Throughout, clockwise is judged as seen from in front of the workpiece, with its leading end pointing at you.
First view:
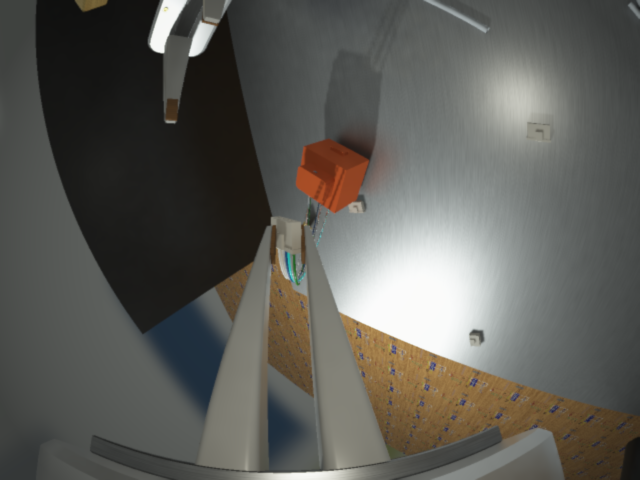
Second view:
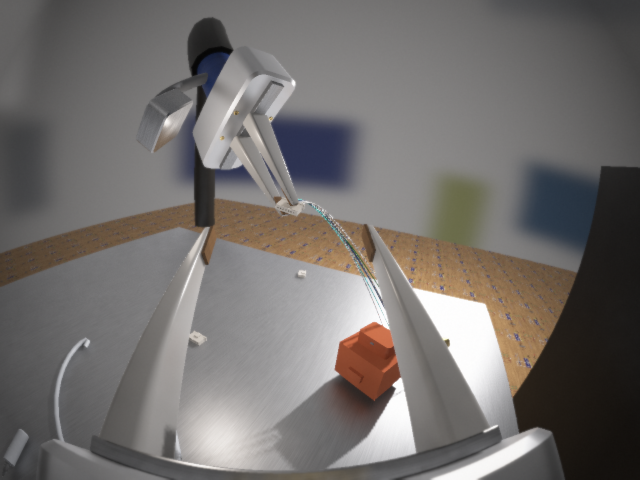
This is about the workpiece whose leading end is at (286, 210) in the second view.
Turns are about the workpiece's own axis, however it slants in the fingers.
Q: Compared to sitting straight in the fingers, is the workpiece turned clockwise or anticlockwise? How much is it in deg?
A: Anticlockwise, 31°
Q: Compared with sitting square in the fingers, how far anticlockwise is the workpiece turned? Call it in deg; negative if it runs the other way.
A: 31
